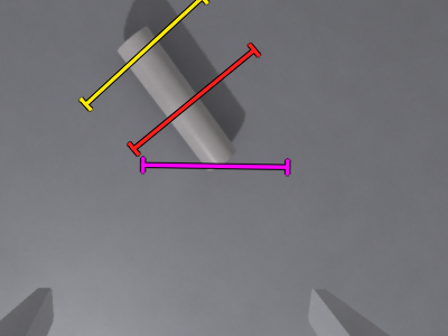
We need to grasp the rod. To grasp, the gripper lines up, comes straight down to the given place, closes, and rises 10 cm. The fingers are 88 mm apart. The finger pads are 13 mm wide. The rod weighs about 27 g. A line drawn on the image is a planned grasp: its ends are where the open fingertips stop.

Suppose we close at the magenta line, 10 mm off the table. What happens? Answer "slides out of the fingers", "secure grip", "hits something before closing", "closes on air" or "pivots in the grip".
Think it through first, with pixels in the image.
Open fingertips: (142, 165) and (287, 167)
Way in: clear.
The fingers overlap it by 11 mm from their tips.
They meet a corner or a slope.
That's too steep for friction to hold.
Answer: slides out of the fingers
